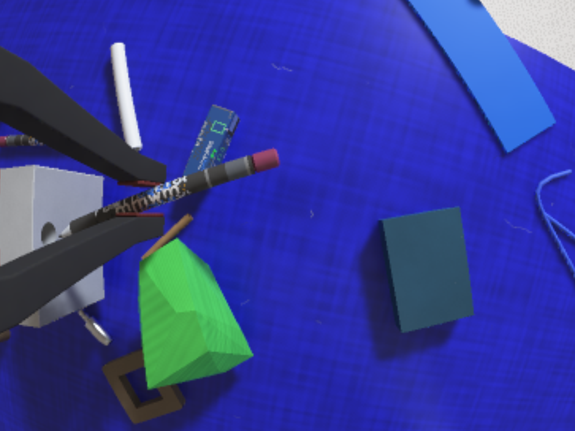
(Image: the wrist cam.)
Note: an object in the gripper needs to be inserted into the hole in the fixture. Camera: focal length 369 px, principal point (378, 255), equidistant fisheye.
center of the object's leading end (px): (58, 236)
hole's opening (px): (48, 235)
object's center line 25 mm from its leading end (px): (97, 219)
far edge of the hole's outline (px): (56, 235)
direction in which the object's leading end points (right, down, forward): [-0.93, 0.29, -0.21]
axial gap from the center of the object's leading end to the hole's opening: 11.6 mm
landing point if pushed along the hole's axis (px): (42, 236)
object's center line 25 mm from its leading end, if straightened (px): (97, 236)
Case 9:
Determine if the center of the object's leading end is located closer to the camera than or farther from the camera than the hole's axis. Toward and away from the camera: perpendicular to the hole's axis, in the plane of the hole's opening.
closer
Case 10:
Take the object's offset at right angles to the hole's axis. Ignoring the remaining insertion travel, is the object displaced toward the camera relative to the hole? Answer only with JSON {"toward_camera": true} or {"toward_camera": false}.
{"toward_camera": true}
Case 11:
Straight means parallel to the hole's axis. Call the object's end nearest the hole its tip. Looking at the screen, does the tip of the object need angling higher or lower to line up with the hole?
Higher
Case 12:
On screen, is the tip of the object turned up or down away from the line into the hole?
down
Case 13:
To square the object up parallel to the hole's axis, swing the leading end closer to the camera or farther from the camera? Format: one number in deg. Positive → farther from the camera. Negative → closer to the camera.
3
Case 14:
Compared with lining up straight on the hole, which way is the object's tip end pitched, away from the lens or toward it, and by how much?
Toward the lens, 3°
